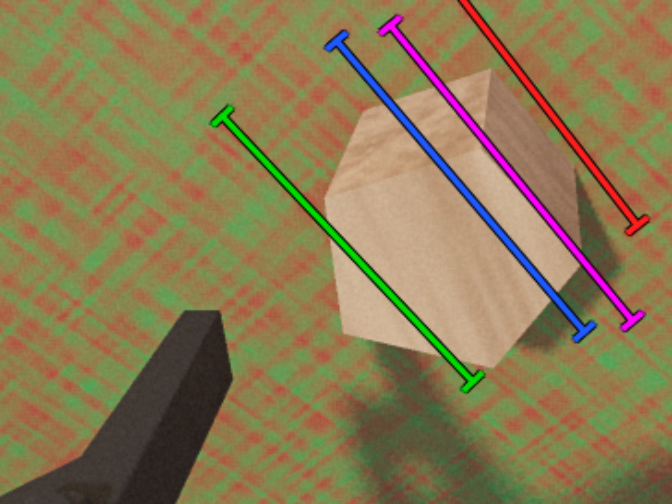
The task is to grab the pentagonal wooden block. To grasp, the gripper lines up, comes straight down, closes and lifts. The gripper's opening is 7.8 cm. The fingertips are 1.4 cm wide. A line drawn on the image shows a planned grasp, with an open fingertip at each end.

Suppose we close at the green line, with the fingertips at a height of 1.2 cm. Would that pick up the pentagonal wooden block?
No
